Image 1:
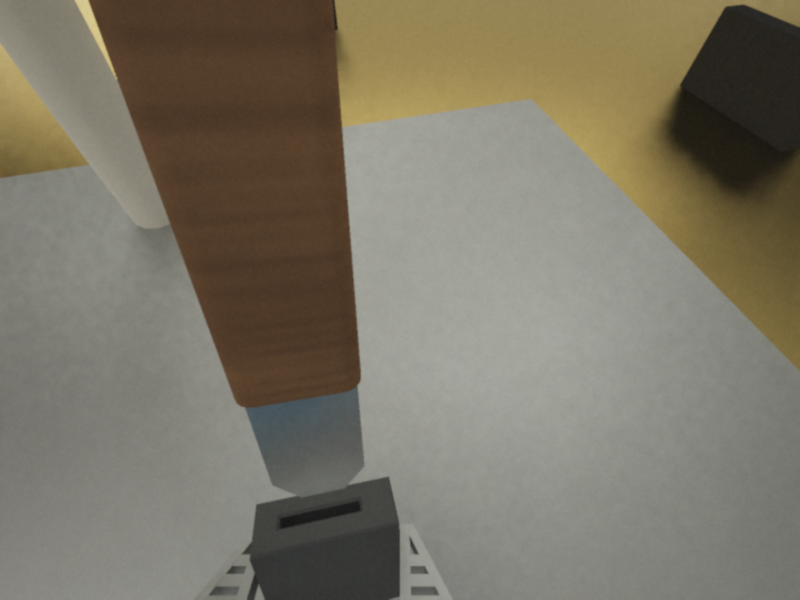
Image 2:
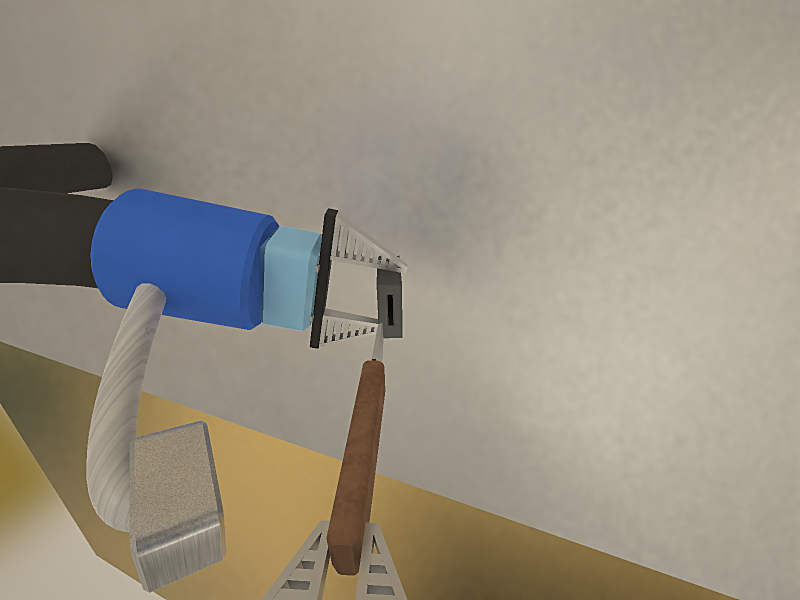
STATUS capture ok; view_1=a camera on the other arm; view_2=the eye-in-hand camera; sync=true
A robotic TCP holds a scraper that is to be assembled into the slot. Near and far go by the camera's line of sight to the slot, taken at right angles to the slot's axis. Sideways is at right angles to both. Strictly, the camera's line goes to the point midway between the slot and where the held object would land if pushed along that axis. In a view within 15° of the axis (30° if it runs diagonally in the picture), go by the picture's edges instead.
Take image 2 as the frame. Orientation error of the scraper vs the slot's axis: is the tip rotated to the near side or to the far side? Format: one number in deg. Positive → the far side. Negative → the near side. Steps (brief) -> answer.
Tip at (382, 330)
50 mm back along its center line: (370, 400)
If it were straight, that would be at (382, 400)
The difference has a component of 0.4 px to the near side
At about 1.68 px/mm, that's 0.4 / 1.68 = 0.2 mm
Its tail end leans asin(0.2 / 50) = 0° that way
Answer: 0
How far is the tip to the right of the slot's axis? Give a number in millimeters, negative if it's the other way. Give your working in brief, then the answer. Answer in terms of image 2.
Tip at (382, 330), slot at (390, 311)
Gap along the axis ≈ 15.6 mm
Pushed straight in, it lands at (382, 314)
Its miss has a component of 8.5 px left
Scale that way ≈ 1.74 px/mm
Offset = 8.5 / 1.74 = 4.9 mm
Answer: -4.9
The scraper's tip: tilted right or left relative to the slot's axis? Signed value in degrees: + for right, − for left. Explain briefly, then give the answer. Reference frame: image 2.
Tip at (382, 330)
50 mm back along its center line: (370, 400)
If it were straight, that would be at (382, 400)
The difference has a component of 11.3 px left
At about 2.37 px/mm, that's 11.3 / 2.37 = 4.8 mm
Its tail end leans asin(4.8 / 50) = 6° that way, so its tip points right
Answer: 6
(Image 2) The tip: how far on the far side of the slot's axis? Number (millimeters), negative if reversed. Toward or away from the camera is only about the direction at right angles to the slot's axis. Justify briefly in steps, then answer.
Image 2: tip at (382, 330), slot at (390, 311)
Image 1: tip at (323, 490), slot at (320, 512)
Let g be the gap along the axis, d the offset away from image 2's camera, and s the offset to the right in image 2
s ≈ -4.9 mm
In image 2 it looks 10.4 mm out along the axis: 0.55 g + 0.84 d + 0.02 s = 10.4
In image 1 it looks 1.6 mm across the axis (right is positive): 0.99 d + 0.15 s = 1.6
Solving: g = 15.5 mm, d = 2.4 mm
Answer: 2.4
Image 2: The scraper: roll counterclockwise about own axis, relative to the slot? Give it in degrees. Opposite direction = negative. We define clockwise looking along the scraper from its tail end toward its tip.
0
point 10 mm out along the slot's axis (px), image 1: (315, 488)
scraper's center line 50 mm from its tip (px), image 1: (287, 319)
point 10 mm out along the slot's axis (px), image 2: (390, 321)
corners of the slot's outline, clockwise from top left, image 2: (387, 295), (392, 295), (393, 325), (388, 326)
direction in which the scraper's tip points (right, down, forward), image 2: [0.05, -0.52, 0.85]
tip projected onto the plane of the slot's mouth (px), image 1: (330, 529)
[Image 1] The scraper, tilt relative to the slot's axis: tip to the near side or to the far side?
far side
